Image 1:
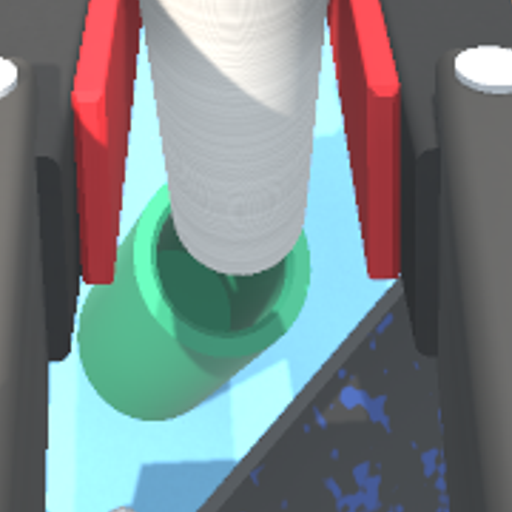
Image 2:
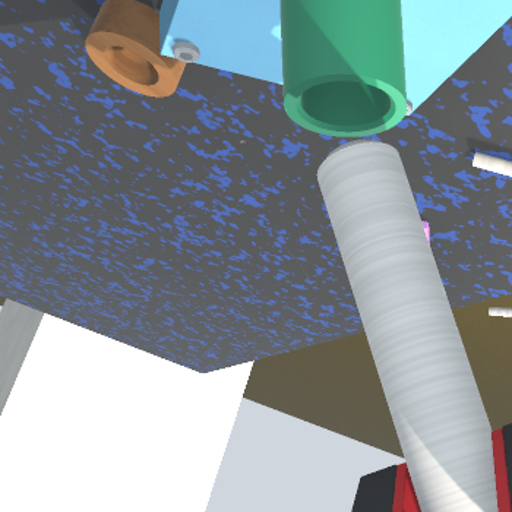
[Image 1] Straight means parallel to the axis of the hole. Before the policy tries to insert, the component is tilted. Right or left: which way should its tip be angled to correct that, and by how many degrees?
Left, 15 degrees
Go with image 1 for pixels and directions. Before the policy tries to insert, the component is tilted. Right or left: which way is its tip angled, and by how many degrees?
Right, 15 degrees
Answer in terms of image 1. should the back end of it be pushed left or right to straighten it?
right
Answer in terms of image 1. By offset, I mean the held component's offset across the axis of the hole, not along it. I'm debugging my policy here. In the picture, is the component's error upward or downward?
Upward
